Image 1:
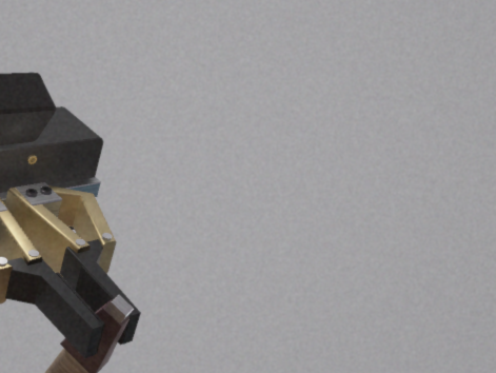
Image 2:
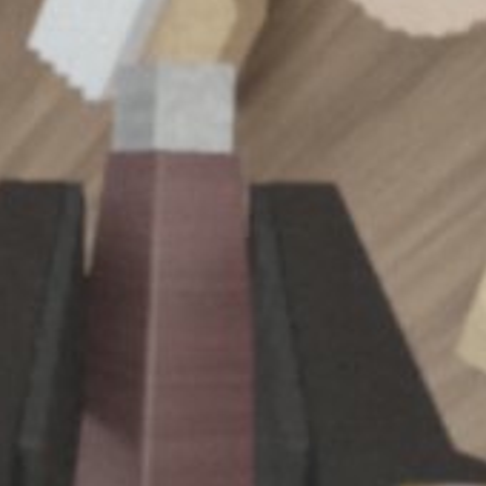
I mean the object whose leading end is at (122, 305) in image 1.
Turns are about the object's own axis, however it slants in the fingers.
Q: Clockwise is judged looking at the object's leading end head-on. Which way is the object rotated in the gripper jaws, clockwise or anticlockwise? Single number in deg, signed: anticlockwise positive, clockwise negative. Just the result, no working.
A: 22

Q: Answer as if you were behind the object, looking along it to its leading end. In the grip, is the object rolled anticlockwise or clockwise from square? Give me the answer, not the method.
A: Clockwise

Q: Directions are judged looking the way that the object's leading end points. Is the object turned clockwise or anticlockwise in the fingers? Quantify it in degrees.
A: Clockwise, 22 deg
